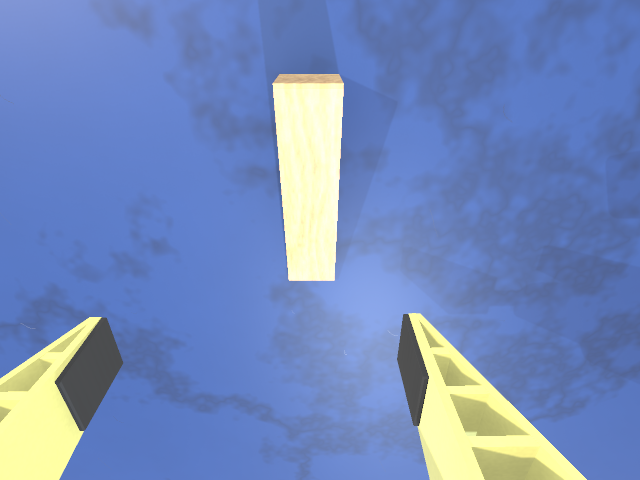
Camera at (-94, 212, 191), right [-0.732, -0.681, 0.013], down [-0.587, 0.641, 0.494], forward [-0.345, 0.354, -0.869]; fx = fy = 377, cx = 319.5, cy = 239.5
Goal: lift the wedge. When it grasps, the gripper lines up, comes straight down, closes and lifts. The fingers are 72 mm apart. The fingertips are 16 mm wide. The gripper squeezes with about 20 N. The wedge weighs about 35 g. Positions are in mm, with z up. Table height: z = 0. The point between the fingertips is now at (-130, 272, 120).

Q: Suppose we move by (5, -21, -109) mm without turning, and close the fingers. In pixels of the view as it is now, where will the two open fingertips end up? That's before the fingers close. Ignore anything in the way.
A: (231, 147) and (381, 146)

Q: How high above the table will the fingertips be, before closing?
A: 11 mm

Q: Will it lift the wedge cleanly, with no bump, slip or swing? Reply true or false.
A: true

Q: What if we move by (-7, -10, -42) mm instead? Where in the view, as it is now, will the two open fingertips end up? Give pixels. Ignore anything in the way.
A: (204, 246) and (411, 244)

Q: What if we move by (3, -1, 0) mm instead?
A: (104, 332) and (392, 328)

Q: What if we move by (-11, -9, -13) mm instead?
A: (189, 307) and (440, 304)

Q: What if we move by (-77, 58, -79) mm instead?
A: (257, 362) and (385, 360)
